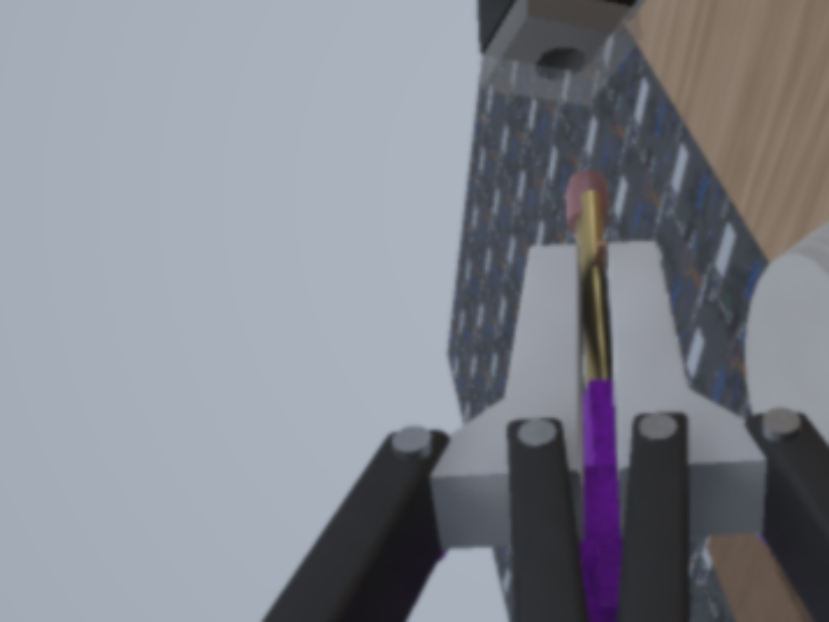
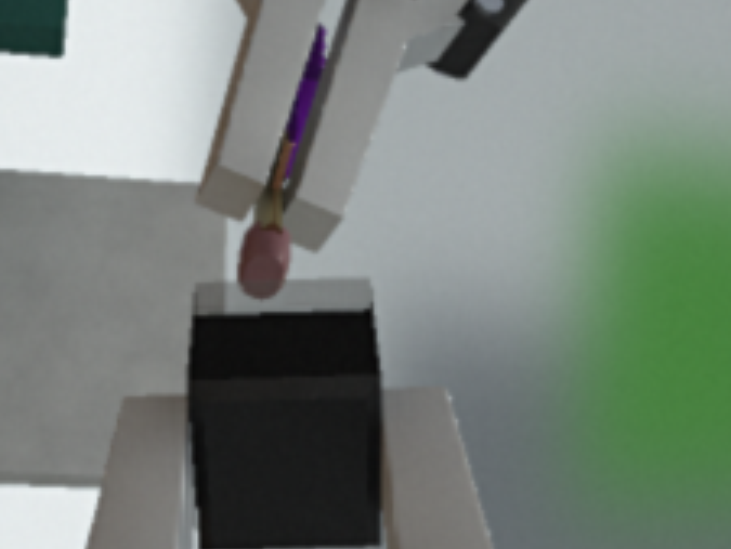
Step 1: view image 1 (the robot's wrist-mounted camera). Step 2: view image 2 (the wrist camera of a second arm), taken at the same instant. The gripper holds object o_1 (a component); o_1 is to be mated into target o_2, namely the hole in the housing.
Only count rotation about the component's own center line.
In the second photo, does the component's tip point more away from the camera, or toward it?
toward
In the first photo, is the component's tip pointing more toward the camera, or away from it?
away
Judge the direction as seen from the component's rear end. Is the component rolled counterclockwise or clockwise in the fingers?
clockwise
